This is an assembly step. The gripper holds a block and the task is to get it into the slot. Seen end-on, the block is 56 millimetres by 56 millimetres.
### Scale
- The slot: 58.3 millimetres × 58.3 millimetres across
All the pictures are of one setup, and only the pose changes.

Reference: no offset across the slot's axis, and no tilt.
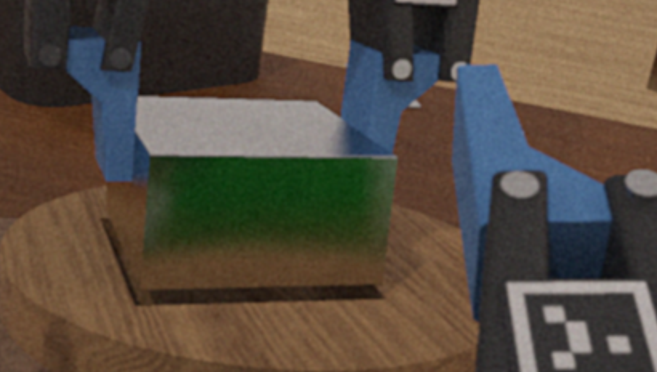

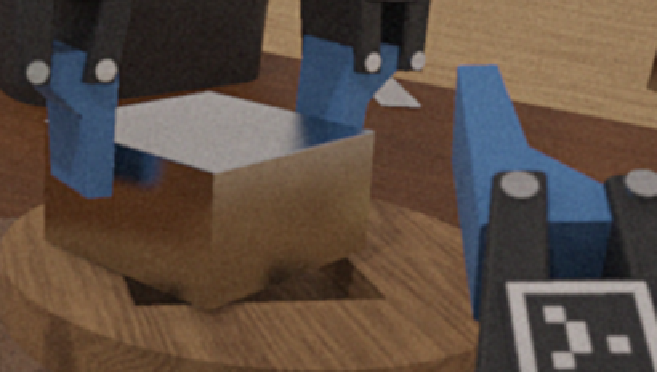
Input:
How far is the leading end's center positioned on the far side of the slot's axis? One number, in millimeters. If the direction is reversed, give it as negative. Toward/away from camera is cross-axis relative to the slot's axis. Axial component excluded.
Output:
0
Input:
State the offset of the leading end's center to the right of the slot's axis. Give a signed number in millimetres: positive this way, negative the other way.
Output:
-7
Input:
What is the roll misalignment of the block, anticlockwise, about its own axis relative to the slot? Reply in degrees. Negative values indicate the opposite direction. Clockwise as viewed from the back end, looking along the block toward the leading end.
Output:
+33
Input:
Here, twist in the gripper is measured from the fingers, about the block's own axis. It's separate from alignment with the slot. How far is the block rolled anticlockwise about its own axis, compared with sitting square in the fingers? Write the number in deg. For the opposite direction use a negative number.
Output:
+14
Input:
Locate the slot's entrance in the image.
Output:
[233, 255]
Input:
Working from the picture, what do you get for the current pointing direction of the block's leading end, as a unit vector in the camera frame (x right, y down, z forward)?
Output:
[-0.05, 0.98, 0.21]

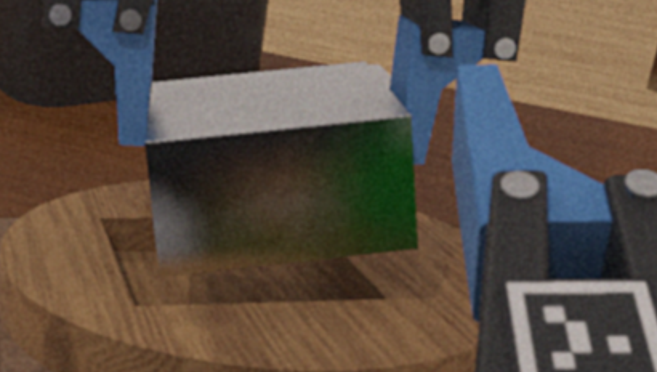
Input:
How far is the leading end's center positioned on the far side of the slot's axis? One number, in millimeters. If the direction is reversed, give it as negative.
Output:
-4
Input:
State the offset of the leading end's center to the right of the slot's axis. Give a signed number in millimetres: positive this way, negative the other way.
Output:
+10
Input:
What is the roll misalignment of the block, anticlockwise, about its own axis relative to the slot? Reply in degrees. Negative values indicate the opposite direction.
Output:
-12
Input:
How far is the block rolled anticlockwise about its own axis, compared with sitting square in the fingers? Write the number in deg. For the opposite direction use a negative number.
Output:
0
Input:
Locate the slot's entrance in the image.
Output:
[233, 255]
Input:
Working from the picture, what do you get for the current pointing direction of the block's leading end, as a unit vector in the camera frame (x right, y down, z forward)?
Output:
[0.09, 0.97, 0.24]

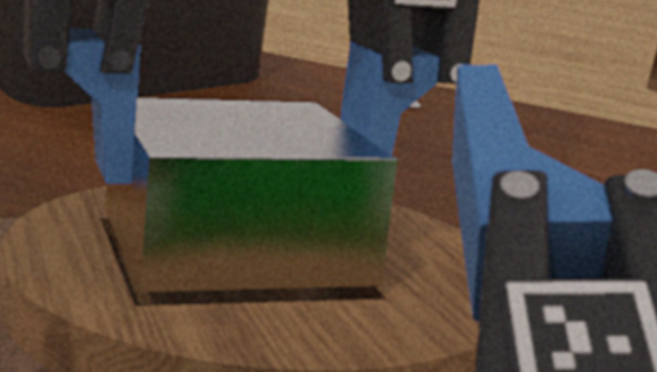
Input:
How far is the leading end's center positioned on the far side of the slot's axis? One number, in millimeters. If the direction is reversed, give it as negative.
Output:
0
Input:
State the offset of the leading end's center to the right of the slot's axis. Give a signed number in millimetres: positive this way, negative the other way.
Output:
0
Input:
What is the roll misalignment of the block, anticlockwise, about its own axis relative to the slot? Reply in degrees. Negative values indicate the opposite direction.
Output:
0
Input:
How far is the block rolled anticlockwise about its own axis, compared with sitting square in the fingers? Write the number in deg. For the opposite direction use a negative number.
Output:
0
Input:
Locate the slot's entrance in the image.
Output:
[233, 255]
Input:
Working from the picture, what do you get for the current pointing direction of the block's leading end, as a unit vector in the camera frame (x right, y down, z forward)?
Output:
[-0.08, 0.98, 0.20]

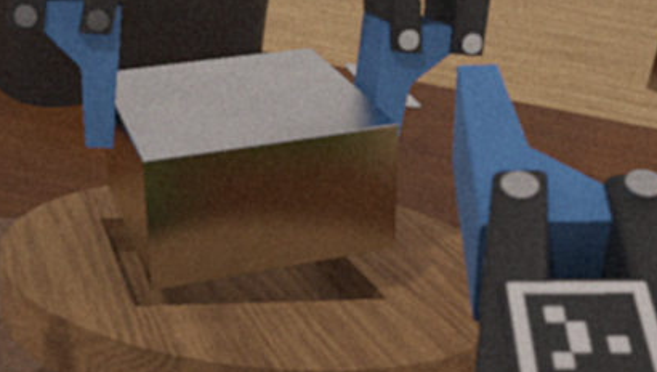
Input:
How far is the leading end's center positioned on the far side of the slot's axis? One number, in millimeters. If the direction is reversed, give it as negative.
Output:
-2
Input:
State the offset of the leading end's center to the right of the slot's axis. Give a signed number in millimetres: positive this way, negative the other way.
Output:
+1
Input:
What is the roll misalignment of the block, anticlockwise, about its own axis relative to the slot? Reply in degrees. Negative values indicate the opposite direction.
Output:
+2
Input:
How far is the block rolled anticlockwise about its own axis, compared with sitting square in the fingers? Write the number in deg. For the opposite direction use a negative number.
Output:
+8
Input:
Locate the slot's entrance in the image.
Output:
[233, 255]
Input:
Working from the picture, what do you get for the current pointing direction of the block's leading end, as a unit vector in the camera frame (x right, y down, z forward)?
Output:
[0.03, 0.93, 0.36]

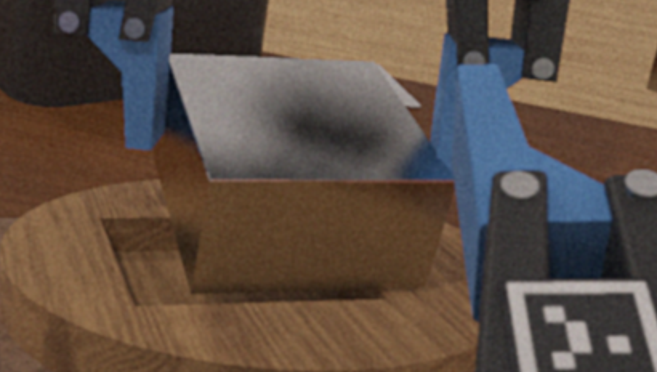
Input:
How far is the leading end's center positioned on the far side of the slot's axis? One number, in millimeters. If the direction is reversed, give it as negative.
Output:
+4
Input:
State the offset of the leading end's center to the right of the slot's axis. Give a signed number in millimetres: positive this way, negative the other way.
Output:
+11
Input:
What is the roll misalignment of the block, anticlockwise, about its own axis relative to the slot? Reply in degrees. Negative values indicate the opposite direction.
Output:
0
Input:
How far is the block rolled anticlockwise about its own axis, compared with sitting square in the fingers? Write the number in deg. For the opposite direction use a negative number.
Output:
+20
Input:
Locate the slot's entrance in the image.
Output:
[233, 255]
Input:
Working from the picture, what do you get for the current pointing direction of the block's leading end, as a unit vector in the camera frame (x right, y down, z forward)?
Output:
[-0.16, 0.87, 0.47]

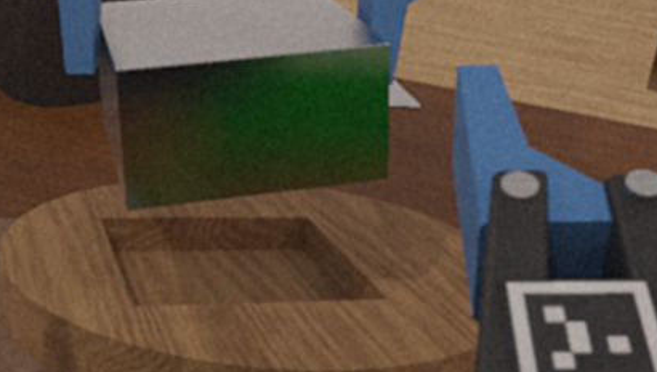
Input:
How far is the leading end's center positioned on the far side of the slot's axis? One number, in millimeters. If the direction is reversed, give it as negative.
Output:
-9
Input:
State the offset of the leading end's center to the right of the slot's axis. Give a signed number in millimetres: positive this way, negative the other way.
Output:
-2
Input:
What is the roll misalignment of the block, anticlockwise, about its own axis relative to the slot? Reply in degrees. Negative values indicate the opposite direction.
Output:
-3
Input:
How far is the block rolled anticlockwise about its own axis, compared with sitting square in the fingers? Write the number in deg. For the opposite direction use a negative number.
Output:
+9
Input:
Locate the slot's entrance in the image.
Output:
[233, 255]
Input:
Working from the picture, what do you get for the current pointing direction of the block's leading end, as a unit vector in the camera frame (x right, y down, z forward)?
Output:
[0.03, 0.95, 0.32]

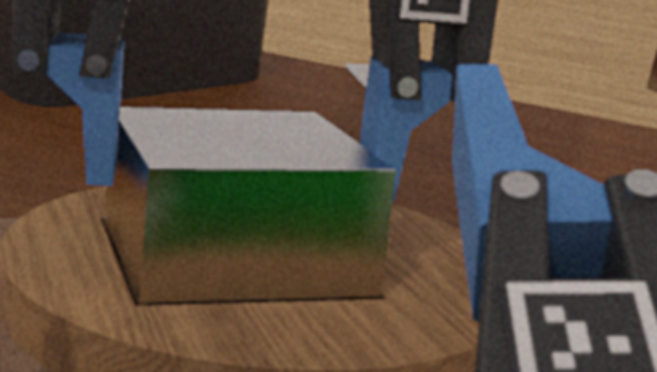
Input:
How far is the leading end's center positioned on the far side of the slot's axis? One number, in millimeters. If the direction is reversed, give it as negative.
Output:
0
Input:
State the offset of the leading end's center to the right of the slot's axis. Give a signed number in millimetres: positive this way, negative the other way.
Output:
0
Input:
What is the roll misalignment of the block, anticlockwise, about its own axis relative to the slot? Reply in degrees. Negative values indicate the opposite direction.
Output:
0
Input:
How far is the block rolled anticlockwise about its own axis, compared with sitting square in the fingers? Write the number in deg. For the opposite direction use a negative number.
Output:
+11
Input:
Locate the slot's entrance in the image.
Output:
[233, 255]
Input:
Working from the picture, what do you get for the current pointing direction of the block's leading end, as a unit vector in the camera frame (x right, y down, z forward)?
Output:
[-0.09, 0.98, 0.20]
